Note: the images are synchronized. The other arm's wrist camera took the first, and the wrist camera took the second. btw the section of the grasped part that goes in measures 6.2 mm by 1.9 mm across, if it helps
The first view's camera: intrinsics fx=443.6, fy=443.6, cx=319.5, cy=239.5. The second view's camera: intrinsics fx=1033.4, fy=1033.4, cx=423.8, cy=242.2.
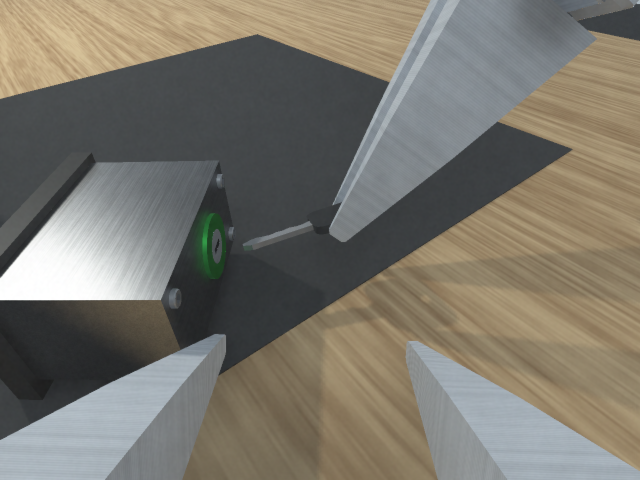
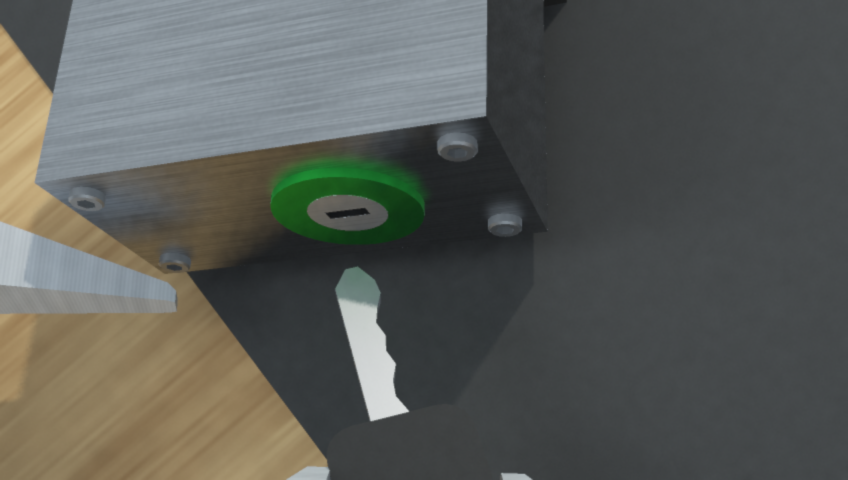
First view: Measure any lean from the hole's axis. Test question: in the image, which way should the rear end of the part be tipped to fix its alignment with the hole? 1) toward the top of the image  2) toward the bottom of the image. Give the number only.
2
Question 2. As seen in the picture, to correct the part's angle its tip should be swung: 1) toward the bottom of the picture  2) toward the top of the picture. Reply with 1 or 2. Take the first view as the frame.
2
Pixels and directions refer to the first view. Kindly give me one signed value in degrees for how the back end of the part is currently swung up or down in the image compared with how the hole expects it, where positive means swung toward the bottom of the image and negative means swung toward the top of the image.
-18°
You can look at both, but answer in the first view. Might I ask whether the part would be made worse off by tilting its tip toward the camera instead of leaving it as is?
Yes
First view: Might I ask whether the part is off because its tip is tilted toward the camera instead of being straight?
Yes
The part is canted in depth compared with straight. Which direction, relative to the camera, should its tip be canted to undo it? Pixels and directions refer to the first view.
Away from the camera
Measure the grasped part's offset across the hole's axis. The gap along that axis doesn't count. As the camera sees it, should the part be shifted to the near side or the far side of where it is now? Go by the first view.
the near side
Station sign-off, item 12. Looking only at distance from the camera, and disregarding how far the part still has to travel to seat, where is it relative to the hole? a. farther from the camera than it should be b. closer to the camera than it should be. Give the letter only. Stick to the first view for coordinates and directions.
a
